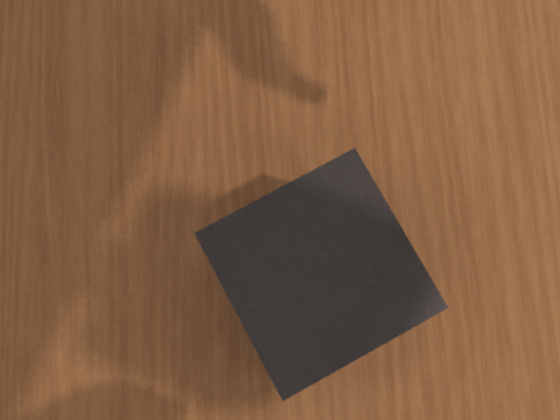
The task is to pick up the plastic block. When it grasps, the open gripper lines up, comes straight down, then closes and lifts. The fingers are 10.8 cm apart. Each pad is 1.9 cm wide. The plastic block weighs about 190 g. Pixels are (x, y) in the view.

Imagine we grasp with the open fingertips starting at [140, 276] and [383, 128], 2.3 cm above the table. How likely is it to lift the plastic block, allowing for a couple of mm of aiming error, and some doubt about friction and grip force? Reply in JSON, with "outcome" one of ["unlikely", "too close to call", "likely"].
{"outcome": "too close to call"}
